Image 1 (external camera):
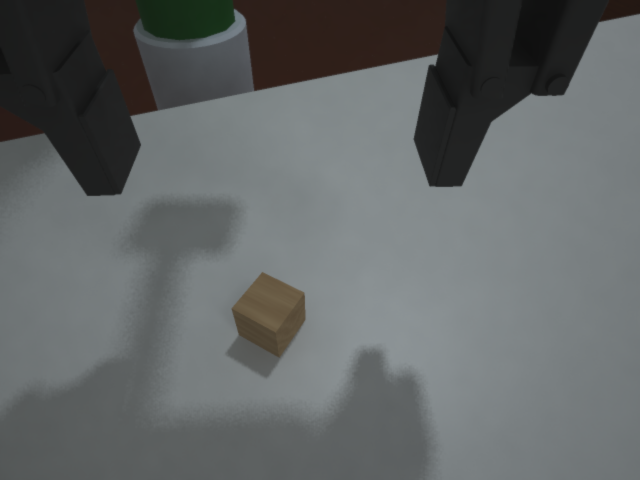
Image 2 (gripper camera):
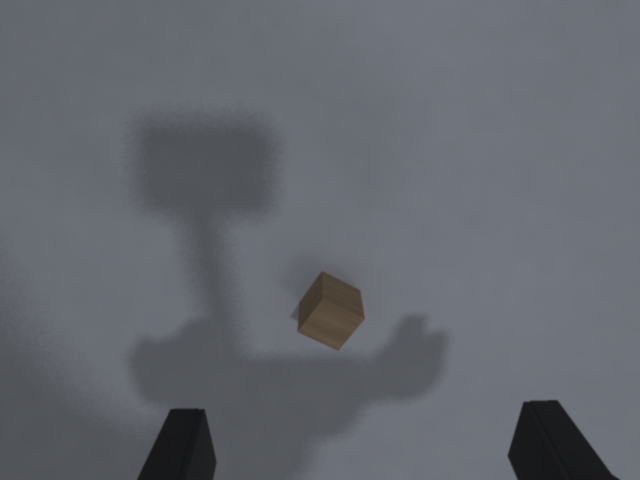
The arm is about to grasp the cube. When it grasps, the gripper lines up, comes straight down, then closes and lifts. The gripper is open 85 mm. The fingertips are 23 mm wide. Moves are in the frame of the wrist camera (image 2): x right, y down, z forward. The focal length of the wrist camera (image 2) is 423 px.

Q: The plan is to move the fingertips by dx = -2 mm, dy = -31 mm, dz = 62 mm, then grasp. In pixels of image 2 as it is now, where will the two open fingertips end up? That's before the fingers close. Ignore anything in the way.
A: [243, 295] and [441, 290]

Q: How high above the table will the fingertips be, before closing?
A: 7 mm

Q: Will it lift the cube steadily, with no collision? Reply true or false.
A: true
